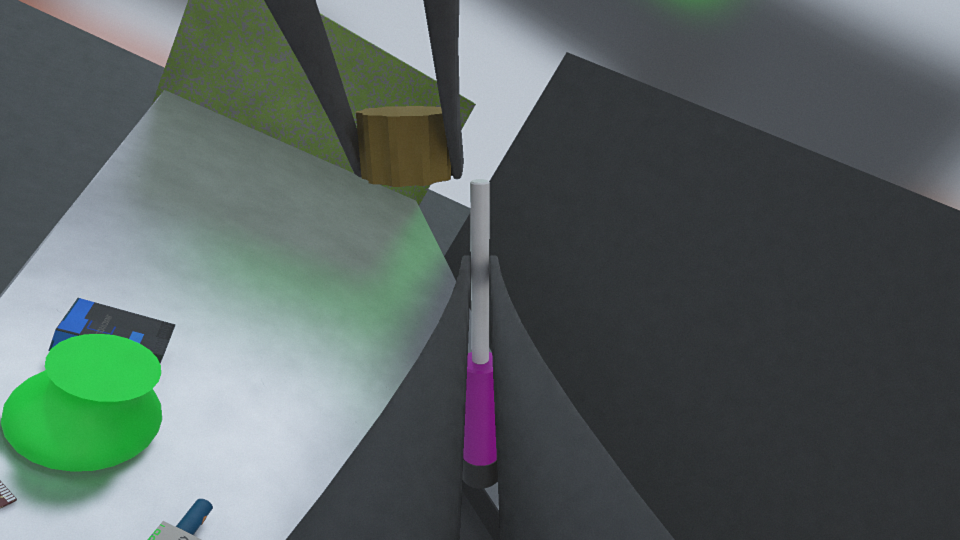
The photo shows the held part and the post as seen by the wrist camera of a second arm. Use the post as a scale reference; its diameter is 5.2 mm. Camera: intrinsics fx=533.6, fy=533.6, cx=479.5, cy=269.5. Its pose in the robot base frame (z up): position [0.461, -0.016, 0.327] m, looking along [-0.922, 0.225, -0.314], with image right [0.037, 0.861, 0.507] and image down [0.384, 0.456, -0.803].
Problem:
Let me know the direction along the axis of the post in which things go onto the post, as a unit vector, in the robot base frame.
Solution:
[0.00, 0.51, -0.86]
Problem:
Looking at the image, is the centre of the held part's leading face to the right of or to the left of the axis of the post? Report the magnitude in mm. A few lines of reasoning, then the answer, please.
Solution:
Leading end at (408,175), post at (479,180)
Gap along the axis ≈ 2.1 mm
Pushed straight on, it lands at (409,183)
Its miss has a component of 70.5 px to the left
Scale that way ≈ 3.82 px/mm
Offset = 70.5 / 3.82 = 18.5 mm
Answer: Left, 18.5 mm
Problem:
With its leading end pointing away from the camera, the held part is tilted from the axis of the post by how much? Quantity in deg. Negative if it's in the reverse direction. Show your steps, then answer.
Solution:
If it were straight, the held part would be seen about 78° from end-on
It's seen about 78° from end-on
Its tail end leans 78 - 78 = 0°
Answer: 0
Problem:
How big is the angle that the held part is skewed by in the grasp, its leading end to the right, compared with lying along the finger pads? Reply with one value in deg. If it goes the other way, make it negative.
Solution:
0
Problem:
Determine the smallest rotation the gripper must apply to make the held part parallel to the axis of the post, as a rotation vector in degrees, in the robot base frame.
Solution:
[0, 0, 0]
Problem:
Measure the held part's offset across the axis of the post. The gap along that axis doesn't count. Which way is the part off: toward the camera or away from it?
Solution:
Toward the camera, 1.8 mm.
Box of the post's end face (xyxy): [471, 179, 487, 182]
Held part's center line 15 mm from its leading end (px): (405,115)
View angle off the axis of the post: 77°
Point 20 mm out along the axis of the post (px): (479,101)
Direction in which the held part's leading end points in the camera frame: [0.00, 0.92, 0.38]
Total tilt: 0°
